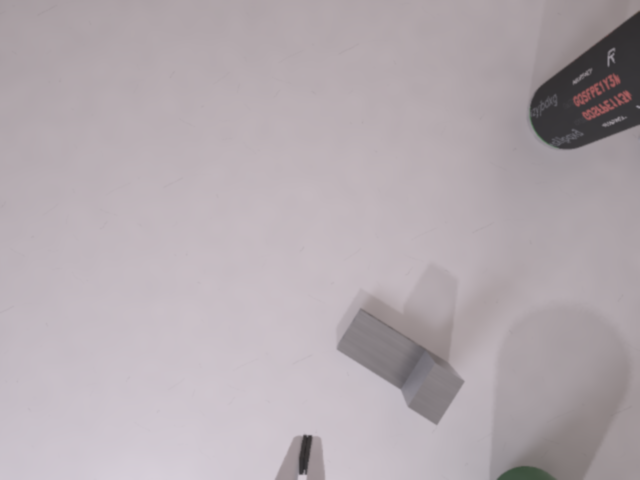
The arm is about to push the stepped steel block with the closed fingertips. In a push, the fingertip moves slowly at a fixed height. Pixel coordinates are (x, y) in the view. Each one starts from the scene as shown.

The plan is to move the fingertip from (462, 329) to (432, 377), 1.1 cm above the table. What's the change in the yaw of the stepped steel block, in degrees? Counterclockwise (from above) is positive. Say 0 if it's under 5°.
-23

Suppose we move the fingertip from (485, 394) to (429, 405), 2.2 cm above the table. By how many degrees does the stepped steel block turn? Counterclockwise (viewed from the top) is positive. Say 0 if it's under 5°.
-17

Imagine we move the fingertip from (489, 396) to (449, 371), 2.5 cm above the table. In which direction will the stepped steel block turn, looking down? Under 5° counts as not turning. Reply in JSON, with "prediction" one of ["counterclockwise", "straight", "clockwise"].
{"prediction": "counterclockwise"}

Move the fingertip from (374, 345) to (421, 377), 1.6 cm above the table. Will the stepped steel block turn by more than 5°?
No.

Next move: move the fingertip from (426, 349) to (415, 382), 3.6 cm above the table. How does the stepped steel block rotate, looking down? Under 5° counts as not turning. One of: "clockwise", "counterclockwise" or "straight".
straight

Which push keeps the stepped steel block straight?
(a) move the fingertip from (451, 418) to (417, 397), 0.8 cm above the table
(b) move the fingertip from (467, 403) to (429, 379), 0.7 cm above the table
(b)

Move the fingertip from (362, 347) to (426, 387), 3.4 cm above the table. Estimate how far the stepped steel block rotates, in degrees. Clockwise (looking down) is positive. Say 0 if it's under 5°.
0

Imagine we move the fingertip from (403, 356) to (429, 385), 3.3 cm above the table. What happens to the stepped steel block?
It slides, and turns clockwise by about 10° (seen from above).

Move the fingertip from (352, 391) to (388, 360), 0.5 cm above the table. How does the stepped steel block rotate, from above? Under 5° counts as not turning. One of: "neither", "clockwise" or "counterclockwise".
clockwise

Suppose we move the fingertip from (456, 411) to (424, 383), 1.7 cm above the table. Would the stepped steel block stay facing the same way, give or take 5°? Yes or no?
Yes

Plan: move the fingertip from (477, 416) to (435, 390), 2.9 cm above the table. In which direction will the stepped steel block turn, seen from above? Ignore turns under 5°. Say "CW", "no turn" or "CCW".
no turn

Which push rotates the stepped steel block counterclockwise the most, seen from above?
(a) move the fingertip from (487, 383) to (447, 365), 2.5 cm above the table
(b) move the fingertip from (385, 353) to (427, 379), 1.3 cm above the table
(a)
